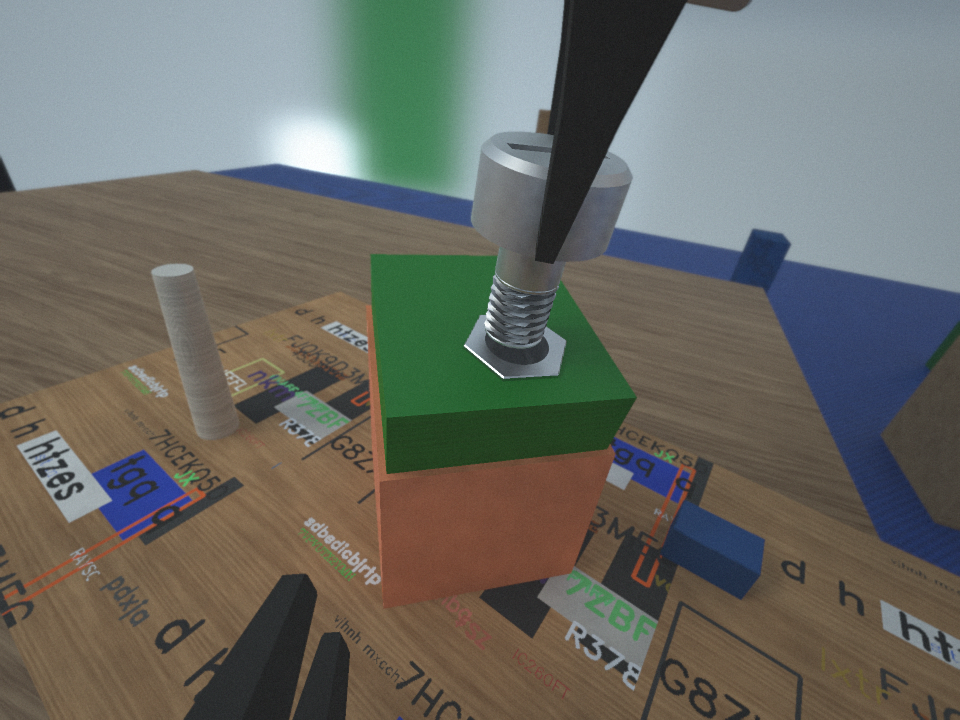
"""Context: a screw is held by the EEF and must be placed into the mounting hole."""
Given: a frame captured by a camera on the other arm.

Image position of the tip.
(513,331)

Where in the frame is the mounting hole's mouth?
(517,342)

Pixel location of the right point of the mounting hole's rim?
(548,350)

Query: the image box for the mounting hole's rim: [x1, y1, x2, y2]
[485, 322, 549, 364]

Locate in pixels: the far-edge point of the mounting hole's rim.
(521,323)

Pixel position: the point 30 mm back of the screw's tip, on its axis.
(534,245)

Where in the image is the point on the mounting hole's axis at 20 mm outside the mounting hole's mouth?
(530,291)

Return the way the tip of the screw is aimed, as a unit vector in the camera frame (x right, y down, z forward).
[-0.15, 0.76, 0.64]

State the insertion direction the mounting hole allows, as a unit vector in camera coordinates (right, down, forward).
[-0.14, 0.72, 0.68]

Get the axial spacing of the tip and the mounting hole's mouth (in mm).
3.4 mm

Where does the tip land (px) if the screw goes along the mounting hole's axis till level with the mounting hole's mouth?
(511,339)

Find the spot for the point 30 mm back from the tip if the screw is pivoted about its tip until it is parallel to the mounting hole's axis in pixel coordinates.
(534,247)

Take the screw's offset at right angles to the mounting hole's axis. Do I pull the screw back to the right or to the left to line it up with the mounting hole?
right

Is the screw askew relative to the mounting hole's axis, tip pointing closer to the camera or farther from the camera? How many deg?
Closer, 3°

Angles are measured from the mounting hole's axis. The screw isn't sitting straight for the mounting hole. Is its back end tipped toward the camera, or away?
Away
